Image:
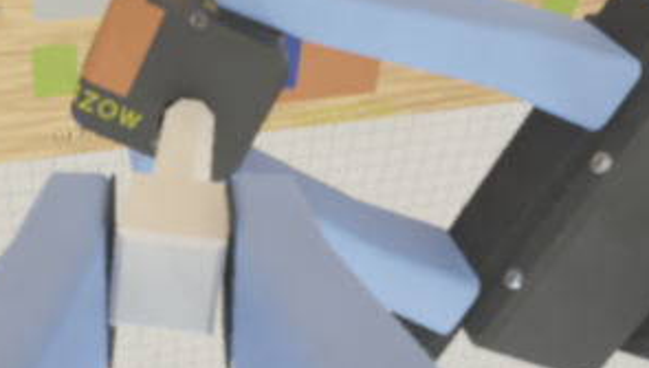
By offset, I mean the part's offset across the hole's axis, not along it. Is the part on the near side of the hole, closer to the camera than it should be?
Yes
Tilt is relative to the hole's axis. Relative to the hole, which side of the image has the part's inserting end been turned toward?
Right
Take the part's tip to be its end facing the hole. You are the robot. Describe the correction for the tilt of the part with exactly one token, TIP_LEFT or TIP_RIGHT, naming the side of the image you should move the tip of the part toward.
TIP_LEFT
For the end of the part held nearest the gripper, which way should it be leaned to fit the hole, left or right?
right
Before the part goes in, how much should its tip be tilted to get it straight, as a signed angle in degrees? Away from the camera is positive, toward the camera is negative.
-7°
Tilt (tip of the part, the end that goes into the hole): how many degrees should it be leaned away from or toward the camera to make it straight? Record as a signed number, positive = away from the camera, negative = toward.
-7°
